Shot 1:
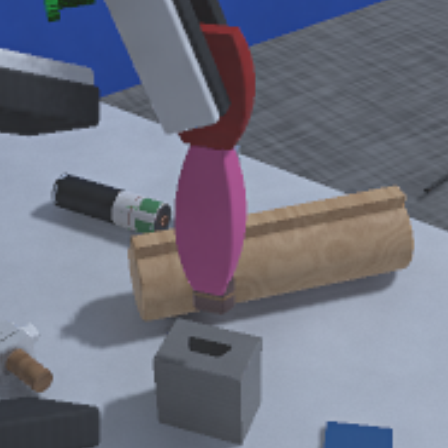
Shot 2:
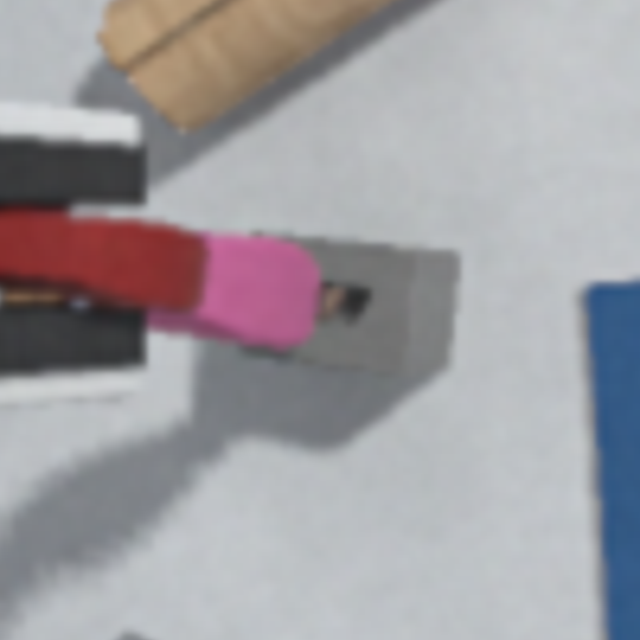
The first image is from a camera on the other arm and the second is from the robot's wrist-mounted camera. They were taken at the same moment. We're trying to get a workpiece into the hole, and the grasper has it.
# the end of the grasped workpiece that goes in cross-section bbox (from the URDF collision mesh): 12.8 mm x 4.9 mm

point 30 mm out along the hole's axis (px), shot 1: (203, 267)
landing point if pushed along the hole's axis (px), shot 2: (337, 303)
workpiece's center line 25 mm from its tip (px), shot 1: (210, 233)
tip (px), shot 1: (211, 307)
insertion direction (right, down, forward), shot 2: [0.40, 0.02, 0.91]

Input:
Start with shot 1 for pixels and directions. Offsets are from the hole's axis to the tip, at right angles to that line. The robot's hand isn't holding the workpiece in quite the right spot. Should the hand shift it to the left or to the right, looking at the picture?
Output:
It should shift it to the left.

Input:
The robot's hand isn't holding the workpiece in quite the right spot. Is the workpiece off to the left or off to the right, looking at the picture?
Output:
It's off to the right.

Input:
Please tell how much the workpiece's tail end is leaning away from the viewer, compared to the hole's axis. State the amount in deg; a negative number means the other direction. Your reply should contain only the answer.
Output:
4

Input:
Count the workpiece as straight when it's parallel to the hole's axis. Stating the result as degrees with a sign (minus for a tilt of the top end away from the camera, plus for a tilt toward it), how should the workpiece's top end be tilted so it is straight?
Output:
+4°
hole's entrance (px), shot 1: (207, 347)
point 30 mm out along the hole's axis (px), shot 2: (256, 304)

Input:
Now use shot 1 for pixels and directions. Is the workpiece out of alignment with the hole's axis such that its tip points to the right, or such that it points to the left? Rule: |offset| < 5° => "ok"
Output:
ok

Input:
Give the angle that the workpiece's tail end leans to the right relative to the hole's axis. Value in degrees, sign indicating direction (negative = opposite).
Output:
2
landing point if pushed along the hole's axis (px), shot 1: (212, 348)
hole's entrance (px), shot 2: (327, 302)
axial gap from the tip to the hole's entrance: 16.1 mm
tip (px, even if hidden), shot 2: (302, 304)
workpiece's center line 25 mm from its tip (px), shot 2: (238, 291)

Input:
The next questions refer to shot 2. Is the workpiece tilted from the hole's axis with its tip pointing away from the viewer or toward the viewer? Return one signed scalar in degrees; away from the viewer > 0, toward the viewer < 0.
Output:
1

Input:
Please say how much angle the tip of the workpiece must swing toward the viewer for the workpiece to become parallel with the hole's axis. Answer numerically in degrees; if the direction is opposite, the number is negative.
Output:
1
